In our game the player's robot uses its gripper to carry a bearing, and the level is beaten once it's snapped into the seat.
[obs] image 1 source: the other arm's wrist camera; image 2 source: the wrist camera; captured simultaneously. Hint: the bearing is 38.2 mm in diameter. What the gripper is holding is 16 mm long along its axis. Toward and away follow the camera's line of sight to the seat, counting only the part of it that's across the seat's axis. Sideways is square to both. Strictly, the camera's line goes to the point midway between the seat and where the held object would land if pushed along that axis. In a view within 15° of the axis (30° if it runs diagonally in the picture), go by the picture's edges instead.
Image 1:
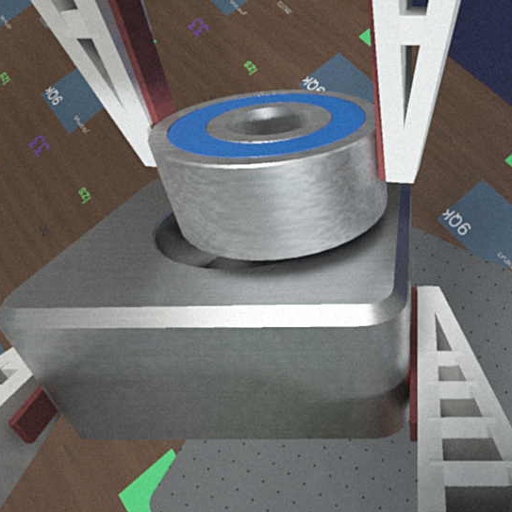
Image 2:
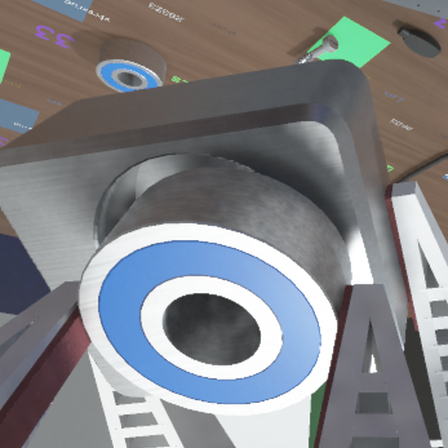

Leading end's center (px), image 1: (287, 202)
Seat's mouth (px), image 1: (262, 214)
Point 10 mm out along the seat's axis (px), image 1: (251, 164)
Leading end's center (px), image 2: (239, 269)
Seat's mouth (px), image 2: (211, 259)
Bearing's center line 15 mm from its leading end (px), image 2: (213, 328)
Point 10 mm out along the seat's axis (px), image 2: (191, 293)
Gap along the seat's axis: 3 mm
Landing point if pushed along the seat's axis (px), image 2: (243, 260)
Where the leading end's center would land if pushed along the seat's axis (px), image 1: (289, 216)

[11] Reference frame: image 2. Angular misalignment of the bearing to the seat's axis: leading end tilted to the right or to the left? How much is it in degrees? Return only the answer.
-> Left, 2°

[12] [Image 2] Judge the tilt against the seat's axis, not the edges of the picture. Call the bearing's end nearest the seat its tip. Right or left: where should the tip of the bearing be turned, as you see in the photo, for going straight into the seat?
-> right

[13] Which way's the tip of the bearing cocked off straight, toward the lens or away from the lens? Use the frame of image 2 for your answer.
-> Toward

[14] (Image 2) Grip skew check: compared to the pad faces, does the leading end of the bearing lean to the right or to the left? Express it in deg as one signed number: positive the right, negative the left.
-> 0

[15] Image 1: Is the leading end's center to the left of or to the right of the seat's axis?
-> Right

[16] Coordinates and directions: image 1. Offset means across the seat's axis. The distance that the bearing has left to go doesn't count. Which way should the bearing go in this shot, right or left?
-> It should go left.

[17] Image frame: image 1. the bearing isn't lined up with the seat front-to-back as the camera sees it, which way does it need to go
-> back, away from the camera

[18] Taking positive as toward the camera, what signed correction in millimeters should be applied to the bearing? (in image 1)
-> -3 mm
